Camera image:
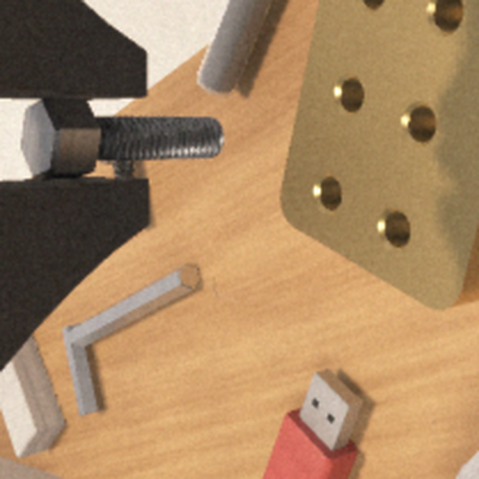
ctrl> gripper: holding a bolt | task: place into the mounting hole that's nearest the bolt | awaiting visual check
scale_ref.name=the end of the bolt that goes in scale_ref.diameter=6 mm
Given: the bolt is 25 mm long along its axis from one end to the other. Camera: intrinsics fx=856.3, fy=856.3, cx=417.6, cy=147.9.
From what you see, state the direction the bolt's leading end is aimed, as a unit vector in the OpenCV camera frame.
[0.66, -0.02, 0.75]
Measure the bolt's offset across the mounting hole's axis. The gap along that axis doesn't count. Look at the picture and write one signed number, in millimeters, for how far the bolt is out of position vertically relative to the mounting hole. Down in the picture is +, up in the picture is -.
+1.9 mm
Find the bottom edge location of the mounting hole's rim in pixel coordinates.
(419, 142)
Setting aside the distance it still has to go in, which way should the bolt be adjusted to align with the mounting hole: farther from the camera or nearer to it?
Nearer
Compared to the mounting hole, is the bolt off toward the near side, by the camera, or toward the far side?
Toward the far side, 2.0 mm.
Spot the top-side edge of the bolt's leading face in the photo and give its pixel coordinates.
(212, 117)
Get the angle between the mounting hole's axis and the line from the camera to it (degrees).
41°
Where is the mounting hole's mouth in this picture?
(419, 124)
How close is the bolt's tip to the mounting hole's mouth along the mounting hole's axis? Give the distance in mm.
42.0 mm
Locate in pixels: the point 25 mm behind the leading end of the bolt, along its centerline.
(37, 139)
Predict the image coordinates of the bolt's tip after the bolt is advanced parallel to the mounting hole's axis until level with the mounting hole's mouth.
(410, 135)
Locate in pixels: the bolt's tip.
(212, 137)
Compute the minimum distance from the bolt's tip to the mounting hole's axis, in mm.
2.8 mm
